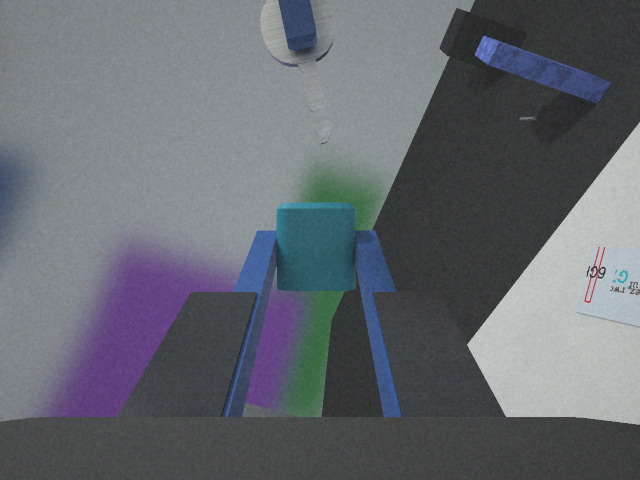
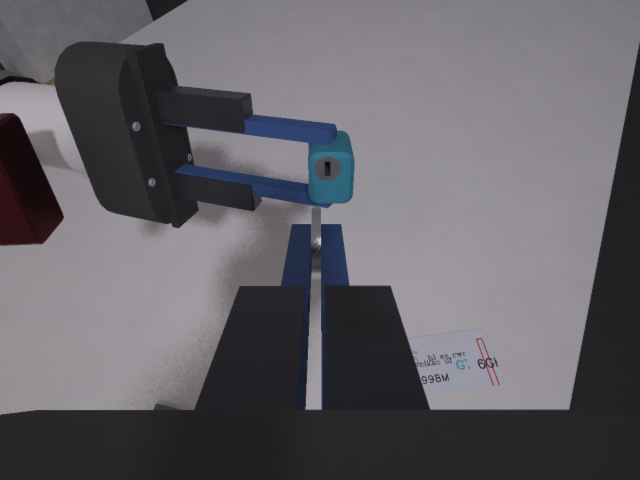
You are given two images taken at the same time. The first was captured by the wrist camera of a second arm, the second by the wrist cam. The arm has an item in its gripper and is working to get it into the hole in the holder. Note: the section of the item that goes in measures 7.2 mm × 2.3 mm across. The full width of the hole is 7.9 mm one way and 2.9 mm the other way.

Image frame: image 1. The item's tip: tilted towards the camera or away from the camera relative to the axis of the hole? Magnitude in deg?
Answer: 1° away

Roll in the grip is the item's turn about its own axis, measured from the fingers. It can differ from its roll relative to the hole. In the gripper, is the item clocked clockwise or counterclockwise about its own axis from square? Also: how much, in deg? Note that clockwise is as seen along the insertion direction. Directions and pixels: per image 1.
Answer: 0°

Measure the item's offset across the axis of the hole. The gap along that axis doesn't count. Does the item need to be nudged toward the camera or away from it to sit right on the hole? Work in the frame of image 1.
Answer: Away from it

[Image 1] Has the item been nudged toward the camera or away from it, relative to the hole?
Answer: Toward it

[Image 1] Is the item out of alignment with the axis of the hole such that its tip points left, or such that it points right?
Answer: right

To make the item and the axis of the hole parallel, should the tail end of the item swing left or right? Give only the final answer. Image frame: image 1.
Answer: right

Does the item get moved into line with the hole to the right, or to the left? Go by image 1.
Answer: left

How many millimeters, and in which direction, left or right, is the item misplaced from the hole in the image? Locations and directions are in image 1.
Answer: 9.5 mm, right

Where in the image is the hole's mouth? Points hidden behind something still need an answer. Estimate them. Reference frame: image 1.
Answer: (298, 203)

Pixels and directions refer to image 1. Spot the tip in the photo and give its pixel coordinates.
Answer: (323, 143)

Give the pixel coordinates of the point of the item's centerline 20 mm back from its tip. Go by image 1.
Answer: (311, 87)

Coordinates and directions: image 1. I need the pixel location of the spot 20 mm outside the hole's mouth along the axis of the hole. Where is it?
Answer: (298, 150)

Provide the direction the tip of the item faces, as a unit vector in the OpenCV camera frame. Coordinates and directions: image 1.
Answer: [0.22, 0.97, 0.08]

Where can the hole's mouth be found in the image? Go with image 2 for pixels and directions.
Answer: (327, 168)

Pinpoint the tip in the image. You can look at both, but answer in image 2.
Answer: (317, 207)

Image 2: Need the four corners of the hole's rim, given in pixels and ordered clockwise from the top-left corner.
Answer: (324, 161), (330, 161), (330, 175), (324, 175)

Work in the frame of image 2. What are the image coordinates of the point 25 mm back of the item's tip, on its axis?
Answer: (316, 227)

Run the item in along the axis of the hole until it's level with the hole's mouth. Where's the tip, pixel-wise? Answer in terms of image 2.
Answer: (316, 186)

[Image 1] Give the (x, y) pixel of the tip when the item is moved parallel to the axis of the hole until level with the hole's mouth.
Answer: (323, 202)
